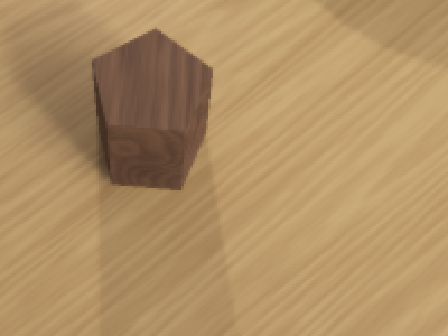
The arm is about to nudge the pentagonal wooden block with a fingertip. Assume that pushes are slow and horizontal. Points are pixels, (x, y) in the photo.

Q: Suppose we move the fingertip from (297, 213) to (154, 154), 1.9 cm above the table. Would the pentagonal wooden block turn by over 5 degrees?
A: Yes
